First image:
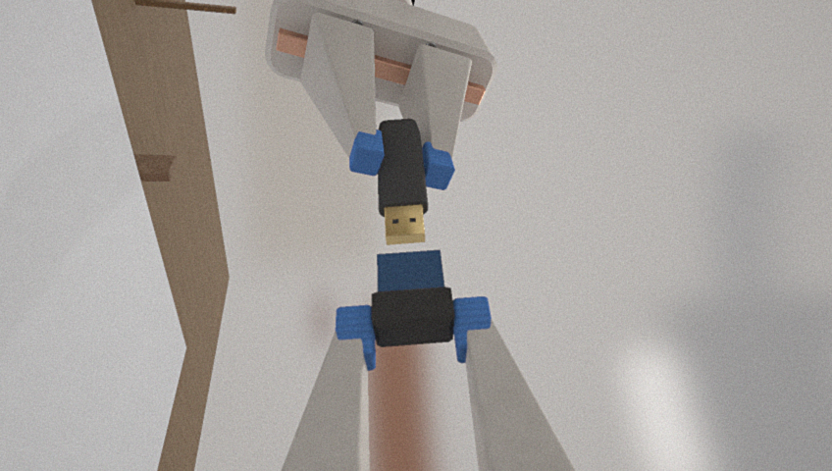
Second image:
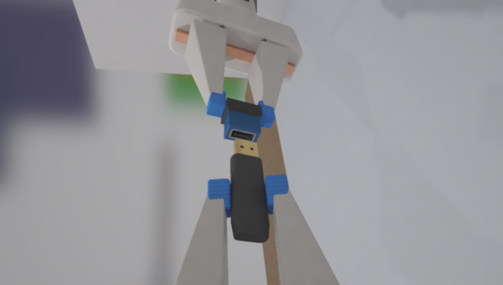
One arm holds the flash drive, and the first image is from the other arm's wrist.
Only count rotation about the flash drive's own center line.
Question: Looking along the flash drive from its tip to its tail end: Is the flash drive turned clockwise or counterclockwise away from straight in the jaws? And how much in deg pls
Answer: 22° counterclockwise
